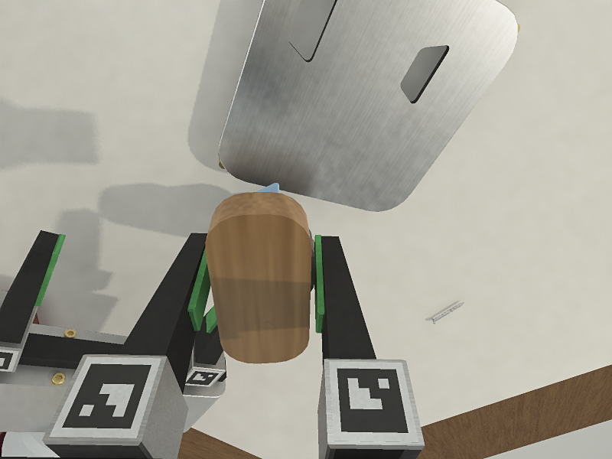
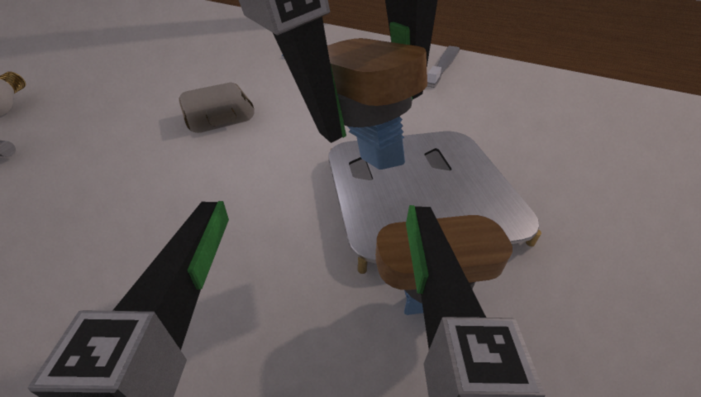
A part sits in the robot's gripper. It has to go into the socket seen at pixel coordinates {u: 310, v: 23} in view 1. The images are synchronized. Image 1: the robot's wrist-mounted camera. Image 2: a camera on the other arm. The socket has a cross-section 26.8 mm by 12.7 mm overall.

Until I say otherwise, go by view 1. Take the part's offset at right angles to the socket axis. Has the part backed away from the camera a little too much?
Yes

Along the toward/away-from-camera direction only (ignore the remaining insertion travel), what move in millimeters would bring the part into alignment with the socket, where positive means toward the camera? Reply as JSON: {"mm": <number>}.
{"mm": 41.4}

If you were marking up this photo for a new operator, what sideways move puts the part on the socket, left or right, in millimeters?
Right, 37.6 mm

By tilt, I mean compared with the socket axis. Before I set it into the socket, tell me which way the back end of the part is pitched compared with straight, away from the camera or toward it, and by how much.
Toward the camera by 11.6°

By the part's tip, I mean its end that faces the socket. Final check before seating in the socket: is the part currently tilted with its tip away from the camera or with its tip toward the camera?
It is tilted with its tip 11.6° away from the camera.

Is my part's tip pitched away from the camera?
Yes.

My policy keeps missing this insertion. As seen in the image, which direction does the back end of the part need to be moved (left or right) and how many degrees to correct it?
Right, 3.2 degrees

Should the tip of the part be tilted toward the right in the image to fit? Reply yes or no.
no

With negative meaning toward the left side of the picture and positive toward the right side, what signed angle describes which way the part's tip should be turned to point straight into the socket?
-3.2°

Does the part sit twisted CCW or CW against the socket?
It sits twisted 21.8° CCW.
